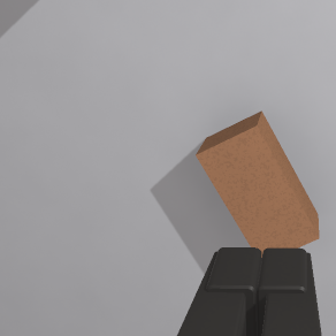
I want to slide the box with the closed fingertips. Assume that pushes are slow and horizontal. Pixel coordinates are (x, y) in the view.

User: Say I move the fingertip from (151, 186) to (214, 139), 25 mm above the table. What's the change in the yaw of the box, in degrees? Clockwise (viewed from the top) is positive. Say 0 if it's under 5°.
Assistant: 25
